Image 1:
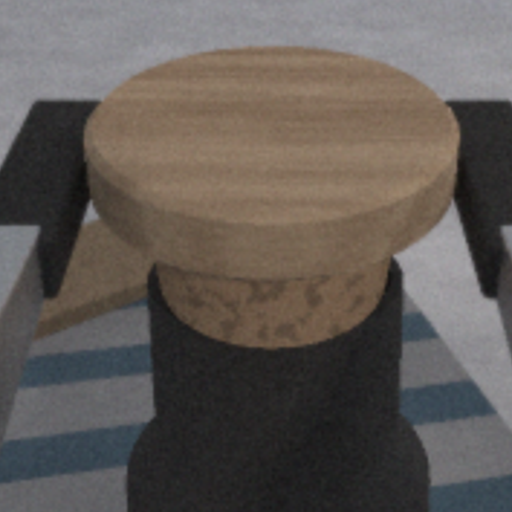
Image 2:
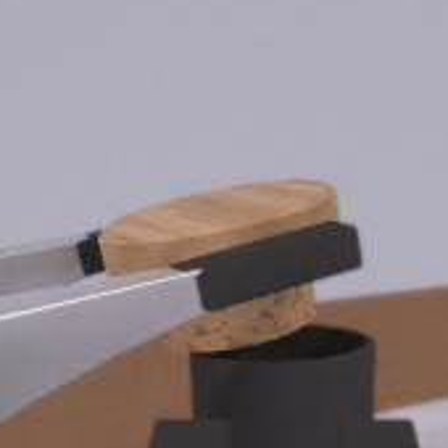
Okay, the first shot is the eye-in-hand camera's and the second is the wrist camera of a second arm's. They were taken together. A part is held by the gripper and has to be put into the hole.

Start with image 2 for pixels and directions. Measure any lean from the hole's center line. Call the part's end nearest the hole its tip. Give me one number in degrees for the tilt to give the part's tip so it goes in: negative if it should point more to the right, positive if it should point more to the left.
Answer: +10°
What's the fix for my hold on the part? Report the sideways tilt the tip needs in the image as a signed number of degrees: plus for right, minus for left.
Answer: -10°
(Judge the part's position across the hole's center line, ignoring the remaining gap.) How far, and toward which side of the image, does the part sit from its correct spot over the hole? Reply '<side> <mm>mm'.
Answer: left 8.1mm
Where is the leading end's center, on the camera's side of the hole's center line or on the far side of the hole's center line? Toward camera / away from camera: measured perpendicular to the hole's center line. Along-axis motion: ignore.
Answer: Camera's side
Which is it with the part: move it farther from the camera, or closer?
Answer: Move it farther from the camera, 3.4 mm.
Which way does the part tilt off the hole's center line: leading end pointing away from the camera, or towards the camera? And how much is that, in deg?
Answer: Away, 5°
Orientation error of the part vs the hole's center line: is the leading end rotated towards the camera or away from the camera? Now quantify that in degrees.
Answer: Away, 5°
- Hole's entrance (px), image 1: (275, 273)
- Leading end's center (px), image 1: (272, 273)
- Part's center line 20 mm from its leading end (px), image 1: (272, 139)
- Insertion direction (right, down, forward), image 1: [0.01, 0.95, 0.31]
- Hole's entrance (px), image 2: (282, 341)
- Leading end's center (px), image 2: (239, 324)
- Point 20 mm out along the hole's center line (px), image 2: (280, 238)
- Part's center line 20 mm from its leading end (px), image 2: (218, 223)
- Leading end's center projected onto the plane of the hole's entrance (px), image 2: (239, 345)
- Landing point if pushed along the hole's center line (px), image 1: (273, 302)
